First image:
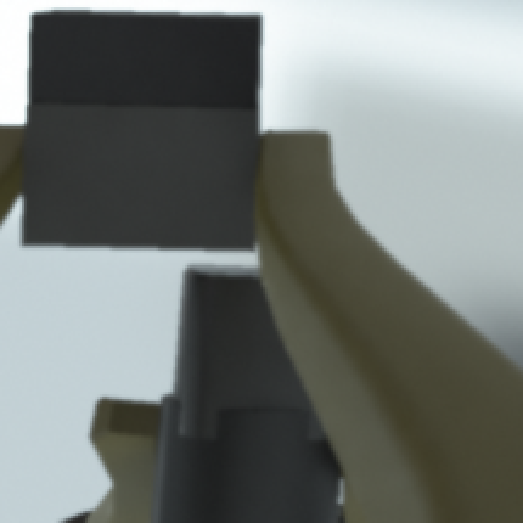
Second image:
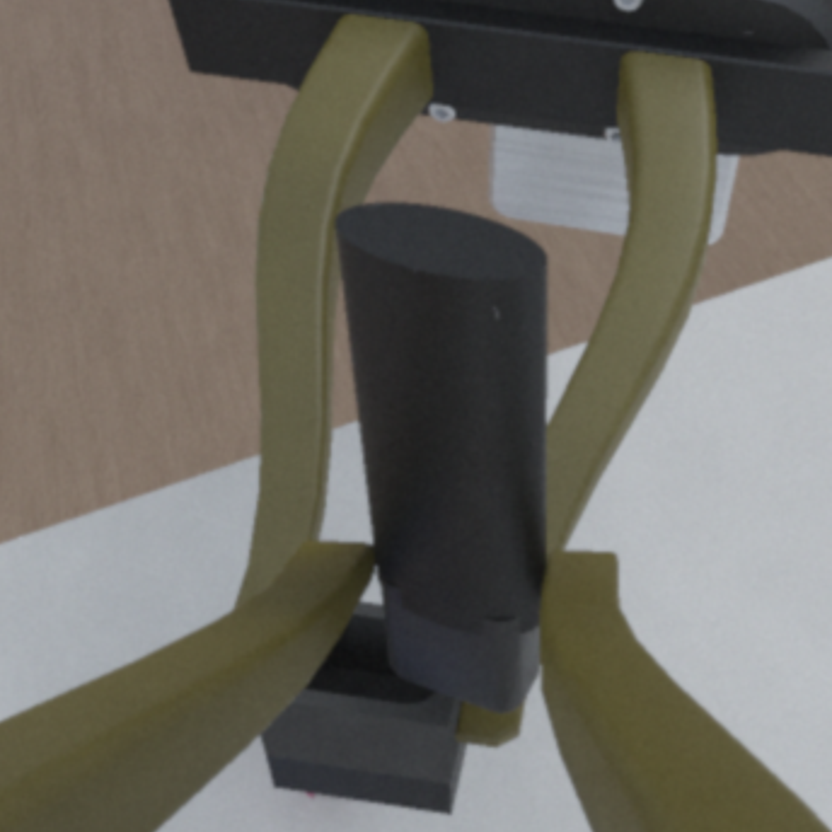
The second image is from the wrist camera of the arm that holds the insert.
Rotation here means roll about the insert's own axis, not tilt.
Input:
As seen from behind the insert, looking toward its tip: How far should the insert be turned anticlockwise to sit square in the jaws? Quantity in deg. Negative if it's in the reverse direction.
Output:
21
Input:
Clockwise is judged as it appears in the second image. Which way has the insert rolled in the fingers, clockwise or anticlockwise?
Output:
Clockwise
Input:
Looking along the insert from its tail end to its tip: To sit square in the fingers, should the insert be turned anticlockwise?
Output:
Yes
